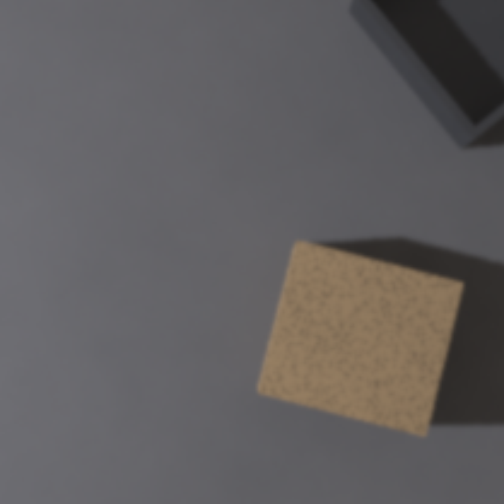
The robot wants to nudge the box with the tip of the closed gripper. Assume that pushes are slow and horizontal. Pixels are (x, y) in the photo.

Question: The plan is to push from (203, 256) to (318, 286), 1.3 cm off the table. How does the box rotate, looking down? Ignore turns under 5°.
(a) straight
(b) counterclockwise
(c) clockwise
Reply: c

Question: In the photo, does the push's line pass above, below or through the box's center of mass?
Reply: Above it

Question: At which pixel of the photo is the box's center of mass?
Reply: (357, 336)
